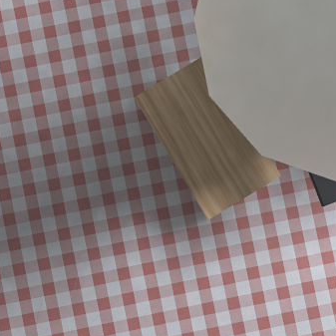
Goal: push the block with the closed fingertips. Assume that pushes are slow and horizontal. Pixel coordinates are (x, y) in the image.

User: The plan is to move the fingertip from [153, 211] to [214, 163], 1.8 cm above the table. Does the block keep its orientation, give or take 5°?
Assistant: No.
